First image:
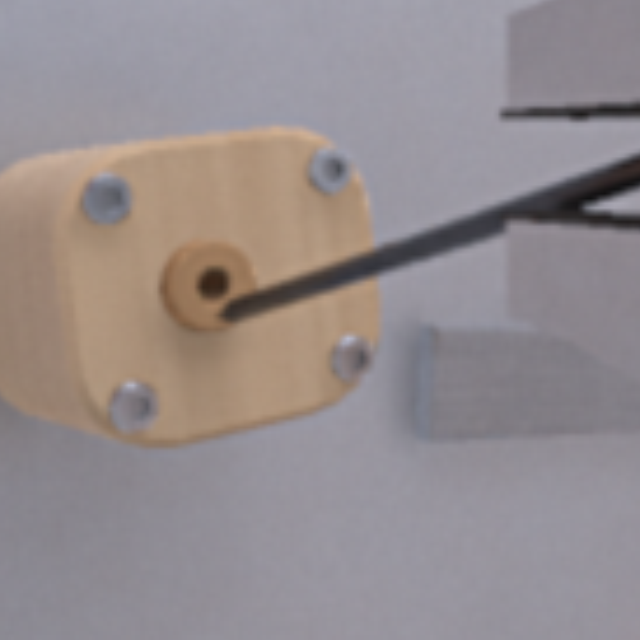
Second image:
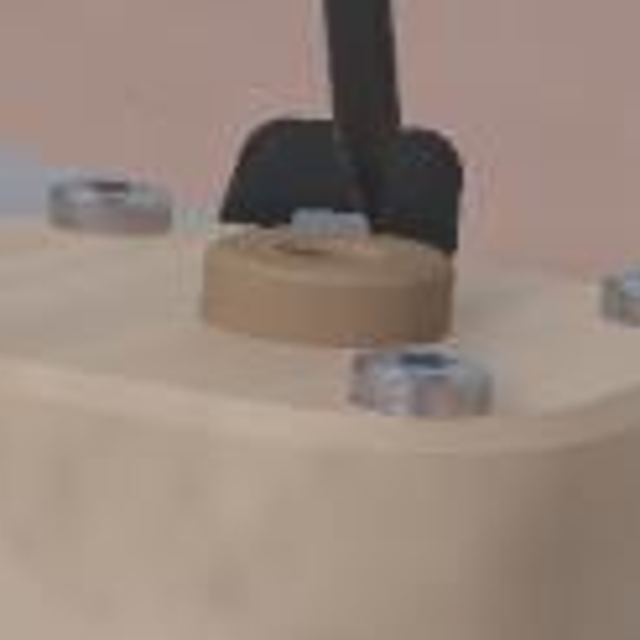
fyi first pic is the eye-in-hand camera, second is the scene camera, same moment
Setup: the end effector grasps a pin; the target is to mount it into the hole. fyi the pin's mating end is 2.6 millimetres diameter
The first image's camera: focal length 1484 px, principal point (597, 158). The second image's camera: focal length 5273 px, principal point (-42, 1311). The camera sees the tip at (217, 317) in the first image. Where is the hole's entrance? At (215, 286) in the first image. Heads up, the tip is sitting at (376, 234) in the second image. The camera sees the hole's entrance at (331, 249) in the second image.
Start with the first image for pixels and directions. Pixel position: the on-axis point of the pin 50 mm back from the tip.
(507, 217)
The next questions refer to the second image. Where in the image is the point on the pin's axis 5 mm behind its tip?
(365, 108)
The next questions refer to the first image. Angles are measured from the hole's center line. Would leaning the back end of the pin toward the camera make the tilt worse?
No
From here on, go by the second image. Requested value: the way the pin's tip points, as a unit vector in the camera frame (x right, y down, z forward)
[0.12, 0.87, 0.48]
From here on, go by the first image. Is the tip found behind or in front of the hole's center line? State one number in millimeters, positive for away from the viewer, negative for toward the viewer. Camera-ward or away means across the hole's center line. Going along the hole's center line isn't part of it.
0.5
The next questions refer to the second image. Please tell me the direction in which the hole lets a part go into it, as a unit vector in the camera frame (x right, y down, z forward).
[-0.06, 0.92, 0.38]
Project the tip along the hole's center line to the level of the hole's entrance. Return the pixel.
(375, 239)
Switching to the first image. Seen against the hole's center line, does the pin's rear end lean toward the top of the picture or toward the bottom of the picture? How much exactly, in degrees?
Up, 12°
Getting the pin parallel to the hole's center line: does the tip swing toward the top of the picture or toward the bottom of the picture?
Up
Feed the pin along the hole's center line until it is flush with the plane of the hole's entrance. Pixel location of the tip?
(216, 317)
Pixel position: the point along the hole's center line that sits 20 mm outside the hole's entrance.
(302, 291)
